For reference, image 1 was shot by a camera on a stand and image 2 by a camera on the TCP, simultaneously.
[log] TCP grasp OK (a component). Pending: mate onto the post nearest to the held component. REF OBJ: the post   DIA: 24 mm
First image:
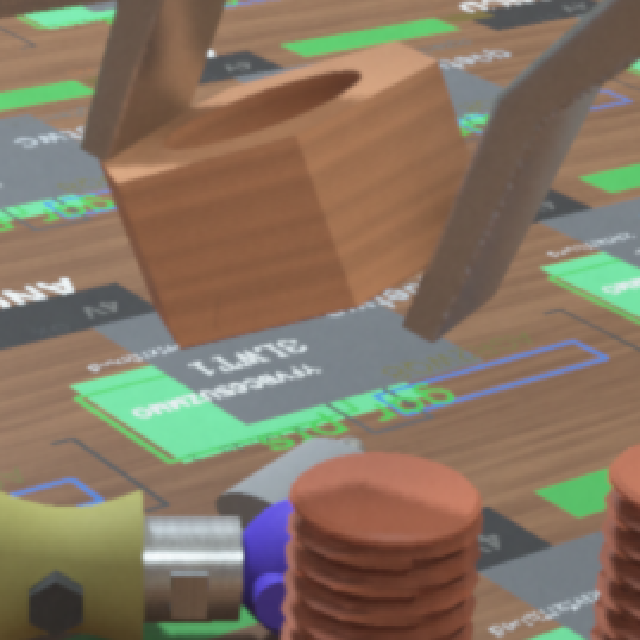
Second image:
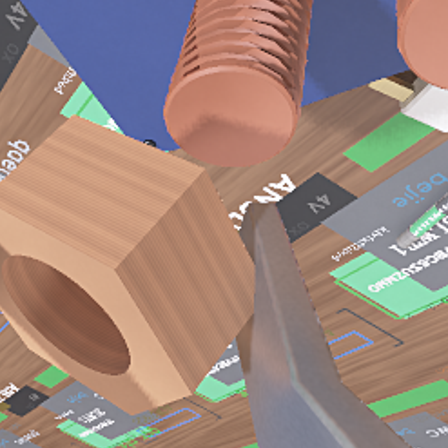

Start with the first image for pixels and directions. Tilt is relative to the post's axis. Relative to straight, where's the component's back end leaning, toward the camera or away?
It's leaning away from the camera.

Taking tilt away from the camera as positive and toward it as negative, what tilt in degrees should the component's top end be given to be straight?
-7°

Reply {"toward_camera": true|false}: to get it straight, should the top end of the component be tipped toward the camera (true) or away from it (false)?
{"toward_camera": true}

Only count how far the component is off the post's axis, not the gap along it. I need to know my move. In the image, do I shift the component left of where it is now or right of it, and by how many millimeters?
Right of it, 9.5 mm

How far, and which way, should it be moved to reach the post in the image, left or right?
9.5 mm right

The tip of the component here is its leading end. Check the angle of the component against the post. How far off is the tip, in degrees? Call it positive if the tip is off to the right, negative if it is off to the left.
+22°

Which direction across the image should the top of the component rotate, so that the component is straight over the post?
Right

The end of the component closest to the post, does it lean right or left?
It leans right.

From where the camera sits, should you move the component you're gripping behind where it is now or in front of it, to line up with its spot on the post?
In front

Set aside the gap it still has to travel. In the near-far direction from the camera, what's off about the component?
It's too far from the camera.

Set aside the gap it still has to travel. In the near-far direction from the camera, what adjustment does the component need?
Move it nearer the camera.
